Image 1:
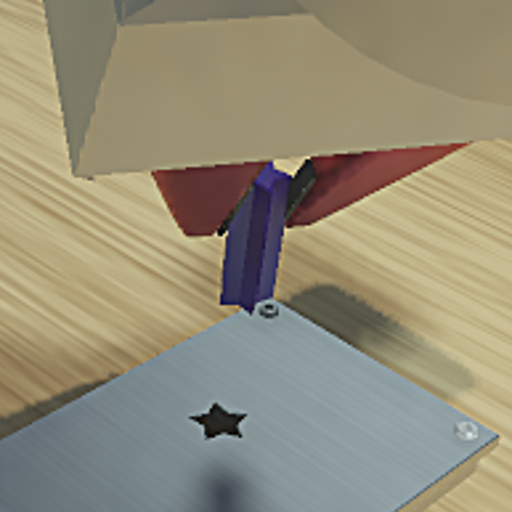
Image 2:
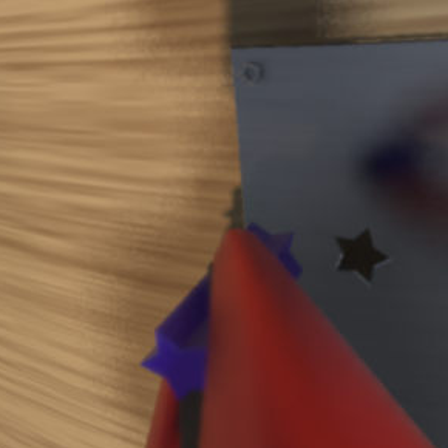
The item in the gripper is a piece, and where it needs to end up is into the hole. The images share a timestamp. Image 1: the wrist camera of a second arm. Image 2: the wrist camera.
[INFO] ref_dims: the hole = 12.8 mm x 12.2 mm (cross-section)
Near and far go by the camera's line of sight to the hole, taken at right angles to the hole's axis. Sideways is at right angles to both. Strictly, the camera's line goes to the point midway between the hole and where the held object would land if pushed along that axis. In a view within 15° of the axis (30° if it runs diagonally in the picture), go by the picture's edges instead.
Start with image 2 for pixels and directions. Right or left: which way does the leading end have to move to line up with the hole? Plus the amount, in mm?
right, 12.4 mm

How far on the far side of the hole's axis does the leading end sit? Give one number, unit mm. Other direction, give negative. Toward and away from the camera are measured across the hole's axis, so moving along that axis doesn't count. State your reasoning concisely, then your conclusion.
Image 2: leading end at (271, 250), hole at (359, 256)
Image 1: leading end at (243, 296), hole at (220, 422)
Let g be the gap along the axis, d the offset away from image 2's camera, and s the offset to the right in image 2
s ≈ -12.4 mm
In image 2 it looks 9.2 mm out along the axis: 0.52 g + 0.85 d + 0.07 s = 9.2
In image 1 it looks 27.7 mm out along the axis: 0.77 g - 0.06 d - 0.64 s = 27.7
Solving: g = 25.4 mm, d = -3.7 mm
Answer: -3.7

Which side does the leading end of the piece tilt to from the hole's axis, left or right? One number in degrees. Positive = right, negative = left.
-9
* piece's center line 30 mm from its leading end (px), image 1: (258, 190)
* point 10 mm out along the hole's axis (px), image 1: (223, 386)
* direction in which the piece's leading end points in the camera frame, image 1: [-0.07, 0.71, 0.70]
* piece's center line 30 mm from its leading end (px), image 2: (194, 350)
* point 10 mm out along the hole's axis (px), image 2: (341, 276)
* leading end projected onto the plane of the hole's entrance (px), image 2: (328, 203)
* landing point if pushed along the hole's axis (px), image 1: (235, 387)

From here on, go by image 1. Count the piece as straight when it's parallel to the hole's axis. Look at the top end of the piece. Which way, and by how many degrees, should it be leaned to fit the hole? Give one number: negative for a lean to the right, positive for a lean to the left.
+2°

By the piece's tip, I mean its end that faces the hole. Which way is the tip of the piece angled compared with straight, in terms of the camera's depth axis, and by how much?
Away from the camera, 9°

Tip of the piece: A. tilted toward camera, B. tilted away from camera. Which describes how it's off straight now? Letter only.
B
